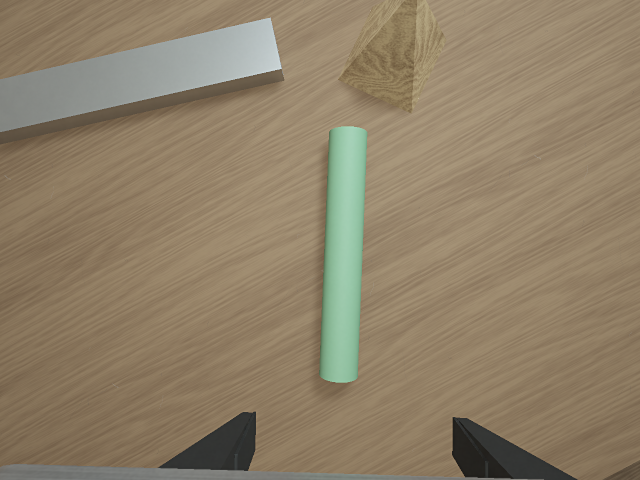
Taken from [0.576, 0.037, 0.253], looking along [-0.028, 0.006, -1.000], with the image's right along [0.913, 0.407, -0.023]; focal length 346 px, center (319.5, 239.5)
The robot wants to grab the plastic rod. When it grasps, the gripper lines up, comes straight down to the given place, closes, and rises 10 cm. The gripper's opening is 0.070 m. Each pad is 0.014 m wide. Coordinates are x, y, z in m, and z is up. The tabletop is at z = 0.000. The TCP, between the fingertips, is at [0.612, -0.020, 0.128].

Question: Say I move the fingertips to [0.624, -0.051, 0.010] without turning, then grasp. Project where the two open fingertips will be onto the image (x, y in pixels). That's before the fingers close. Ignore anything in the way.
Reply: [288, 387] and [388, 390]

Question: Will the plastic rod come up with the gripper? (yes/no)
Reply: no
